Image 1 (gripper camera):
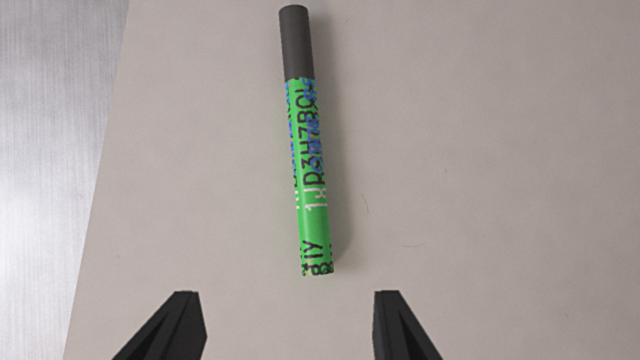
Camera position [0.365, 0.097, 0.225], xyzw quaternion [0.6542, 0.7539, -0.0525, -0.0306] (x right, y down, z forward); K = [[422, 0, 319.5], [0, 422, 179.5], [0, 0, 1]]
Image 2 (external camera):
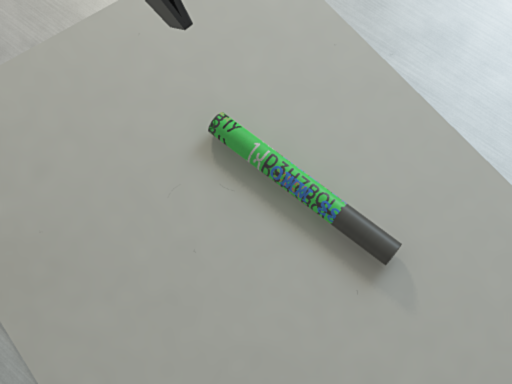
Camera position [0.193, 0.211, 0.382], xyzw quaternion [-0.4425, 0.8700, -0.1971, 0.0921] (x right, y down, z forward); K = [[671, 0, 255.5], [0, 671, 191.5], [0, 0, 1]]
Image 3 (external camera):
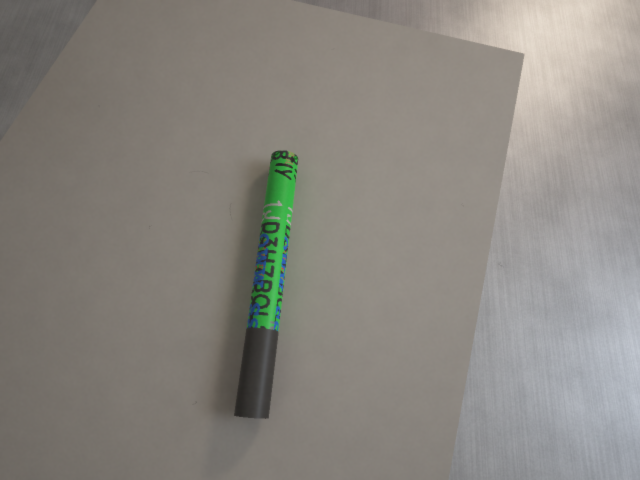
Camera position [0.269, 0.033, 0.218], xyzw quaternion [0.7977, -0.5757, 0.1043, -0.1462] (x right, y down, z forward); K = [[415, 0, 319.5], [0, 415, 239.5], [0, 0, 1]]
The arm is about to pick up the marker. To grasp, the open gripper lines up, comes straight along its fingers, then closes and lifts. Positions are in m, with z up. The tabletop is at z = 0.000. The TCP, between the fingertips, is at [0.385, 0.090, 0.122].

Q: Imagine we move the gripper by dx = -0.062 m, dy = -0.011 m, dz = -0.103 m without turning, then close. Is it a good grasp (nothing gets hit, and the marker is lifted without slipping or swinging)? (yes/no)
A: no

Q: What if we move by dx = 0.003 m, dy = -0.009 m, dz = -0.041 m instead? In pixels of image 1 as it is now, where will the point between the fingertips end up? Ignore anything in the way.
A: [272, 296]

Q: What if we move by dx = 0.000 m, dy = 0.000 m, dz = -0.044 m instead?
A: [300, 288]
